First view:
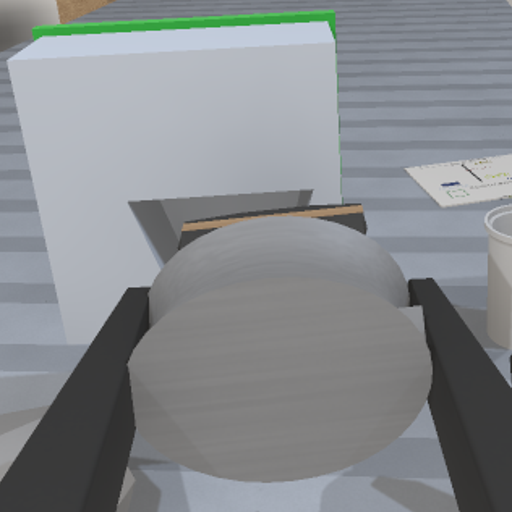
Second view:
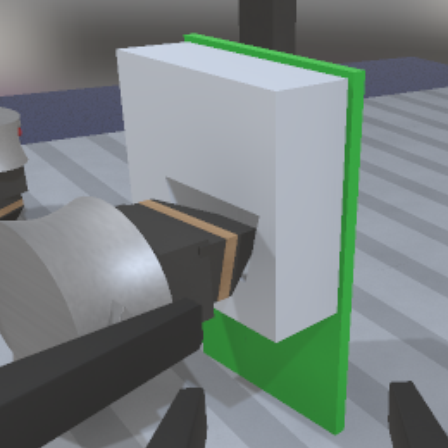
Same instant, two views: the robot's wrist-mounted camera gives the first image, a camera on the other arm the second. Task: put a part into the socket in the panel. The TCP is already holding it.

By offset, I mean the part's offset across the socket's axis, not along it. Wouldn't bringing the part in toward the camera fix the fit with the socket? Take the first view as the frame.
No
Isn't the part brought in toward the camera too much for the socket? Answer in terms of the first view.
Yes
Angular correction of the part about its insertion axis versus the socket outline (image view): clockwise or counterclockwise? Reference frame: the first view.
clockwise
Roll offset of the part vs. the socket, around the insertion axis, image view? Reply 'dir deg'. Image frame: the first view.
ccw 2
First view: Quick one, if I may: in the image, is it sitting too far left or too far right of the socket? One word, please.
right
